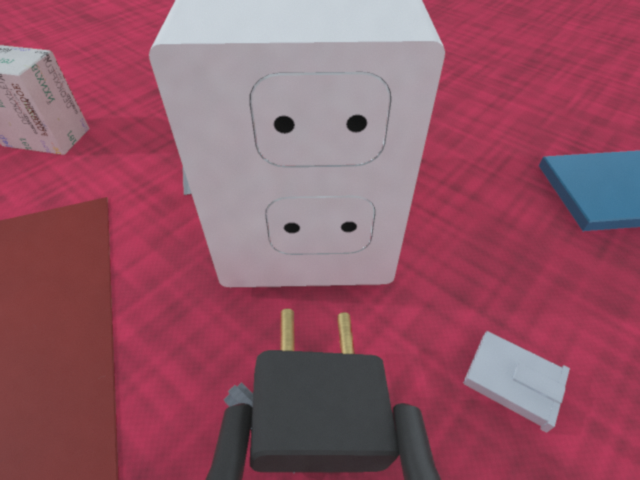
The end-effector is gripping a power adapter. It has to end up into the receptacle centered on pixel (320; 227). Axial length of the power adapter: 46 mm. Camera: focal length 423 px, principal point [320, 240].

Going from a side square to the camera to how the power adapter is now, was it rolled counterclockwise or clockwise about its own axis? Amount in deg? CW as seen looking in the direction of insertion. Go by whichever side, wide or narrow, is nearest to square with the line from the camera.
clockwise, 13°

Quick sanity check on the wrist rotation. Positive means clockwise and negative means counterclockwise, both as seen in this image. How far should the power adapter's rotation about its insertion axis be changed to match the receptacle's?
-12°

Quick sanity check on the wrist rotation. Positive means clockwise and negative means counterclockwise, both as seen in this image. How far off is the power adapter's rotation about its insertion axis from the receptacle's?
12°

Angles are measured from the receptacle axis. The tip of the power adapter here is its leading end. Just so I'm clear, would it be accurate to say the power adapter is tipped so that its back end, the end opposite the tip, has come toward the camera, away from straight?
Yes

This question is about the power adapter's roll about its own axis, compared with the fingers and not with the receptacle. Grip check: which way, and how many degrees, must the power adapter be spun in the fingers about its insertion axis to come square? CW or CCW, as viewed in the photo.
CCW 11°

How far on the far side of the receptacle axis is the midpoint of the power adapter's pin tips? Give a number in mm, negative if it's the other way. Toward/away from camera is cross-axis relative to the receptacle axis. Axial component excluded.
18.1
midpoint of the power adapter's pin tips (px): [315, 313]
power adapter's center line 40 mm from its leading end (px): [323, 439]
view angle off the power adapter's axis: 56°
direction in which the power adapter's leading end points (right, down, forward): [-0.06, -0.72, 0.69]
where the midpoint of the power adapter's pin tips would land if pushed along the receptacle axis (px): [314, 261]
